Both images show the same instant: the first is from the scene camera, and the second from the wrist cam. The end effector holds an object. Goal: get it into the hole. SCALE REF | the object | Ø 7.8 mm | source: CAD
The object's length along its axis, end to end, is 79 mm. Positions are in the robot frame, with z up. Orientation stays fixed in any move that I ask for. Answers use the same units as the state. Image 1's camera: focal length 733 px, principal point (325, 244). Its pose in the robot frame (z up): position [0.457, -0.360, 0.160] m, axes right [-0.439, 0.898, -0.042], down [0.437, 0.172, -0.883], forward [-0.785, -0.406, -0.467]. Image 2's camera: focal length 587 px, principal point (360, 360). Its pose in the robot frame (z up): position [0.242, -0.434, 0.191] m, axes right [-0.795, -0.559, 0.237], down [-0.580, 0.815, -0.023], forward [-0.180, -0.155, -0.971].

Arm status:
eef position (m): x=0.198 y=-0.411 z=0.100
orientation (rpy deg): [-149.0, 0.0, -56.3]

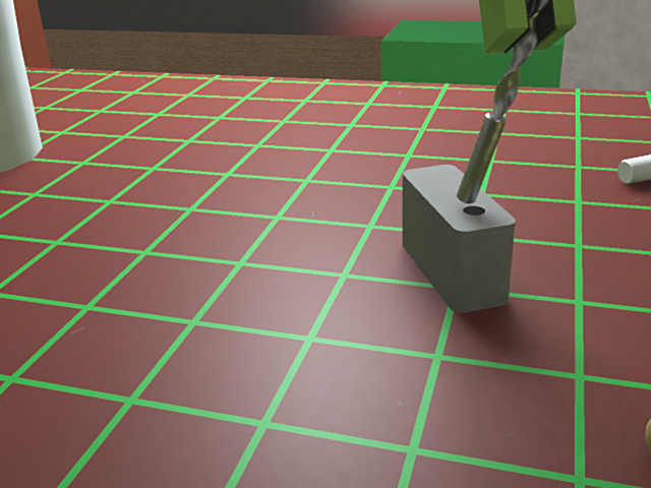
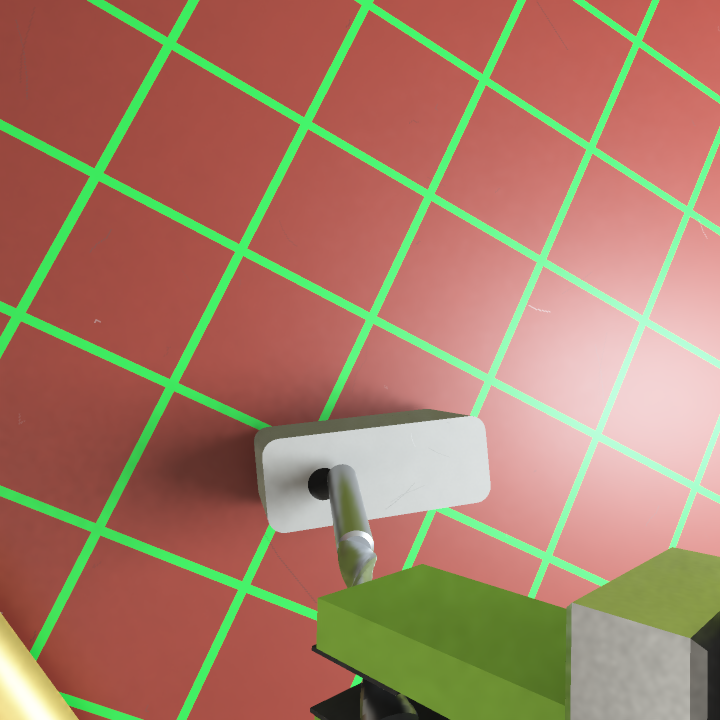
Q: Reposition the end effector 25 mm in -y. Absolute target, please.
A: x=0.198 y=-0.436 z=0.100

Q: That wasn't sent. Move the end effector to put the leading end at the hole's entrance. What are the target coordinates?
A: x=0.200 y=-0.407 z=0.097
